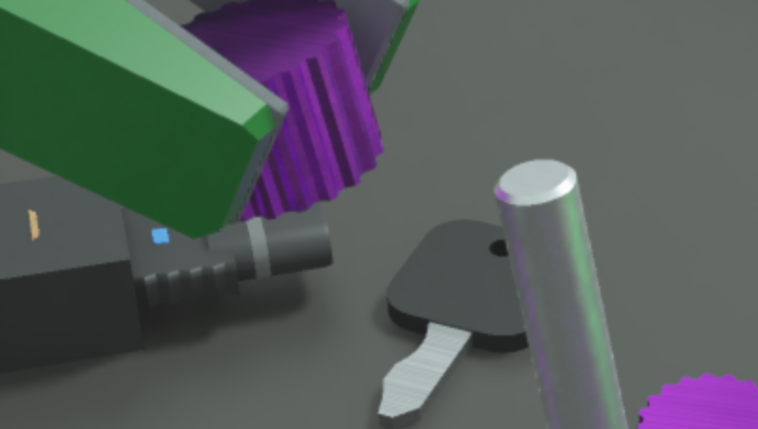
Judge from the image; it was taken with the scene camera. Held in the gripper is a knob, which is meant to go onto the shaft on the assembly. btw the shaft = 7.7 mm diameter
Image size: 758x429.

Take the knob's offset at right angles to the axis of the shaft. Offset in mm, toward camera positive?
-12.0 mm

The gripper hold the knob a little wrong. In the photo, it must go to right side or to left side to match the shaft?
Right side

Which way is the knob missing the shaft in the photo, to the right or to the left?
It's missing it to the left.

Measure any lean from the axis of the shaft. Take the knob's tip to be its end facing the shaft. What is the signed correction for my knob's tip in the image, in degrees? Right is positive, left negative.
-2.2°
